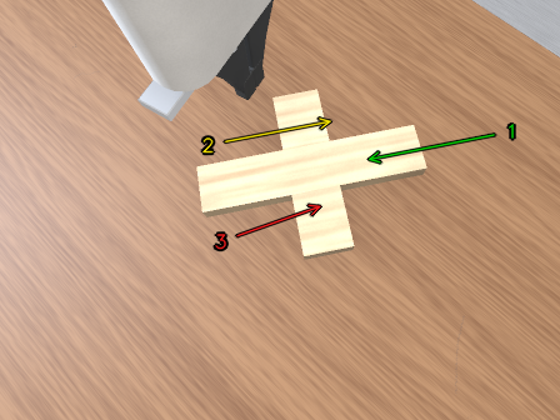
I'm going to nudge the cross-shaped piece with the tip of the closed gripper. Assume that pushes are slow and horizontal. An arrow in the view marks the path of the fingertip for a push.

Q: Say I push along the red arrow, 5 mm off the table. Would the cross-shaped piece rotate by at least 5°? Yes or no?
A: Yes
